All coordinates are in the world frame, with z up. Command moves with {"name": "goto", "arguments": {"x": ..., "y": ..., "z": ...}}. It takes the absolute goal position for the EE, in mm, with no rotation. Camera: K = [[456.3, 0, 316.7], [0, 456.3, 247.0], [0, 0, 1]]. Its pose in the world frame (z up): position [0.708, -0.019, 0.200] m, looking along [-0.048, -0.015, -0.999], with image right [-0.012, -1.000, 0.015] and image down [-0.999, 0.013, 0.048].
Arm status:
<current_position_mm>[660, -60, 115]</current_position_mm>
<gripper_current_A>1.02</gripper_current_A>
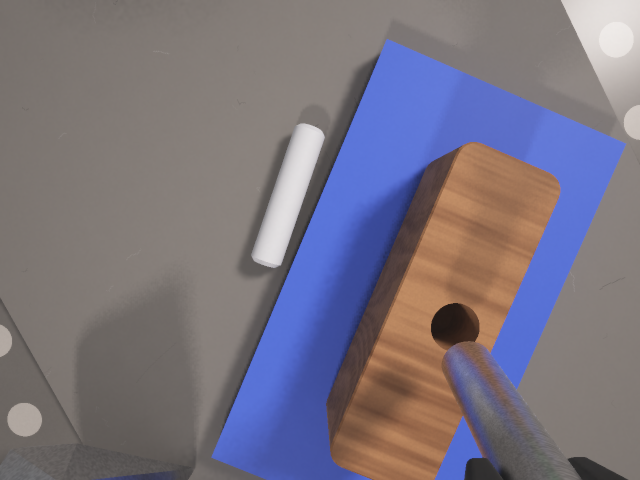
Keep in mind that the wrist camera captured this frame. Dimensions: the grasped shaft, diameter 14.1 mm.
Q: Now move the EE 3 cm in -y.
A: {"name": "goto", "arguments": {"x": 660, "y": -90, "z": 115}}
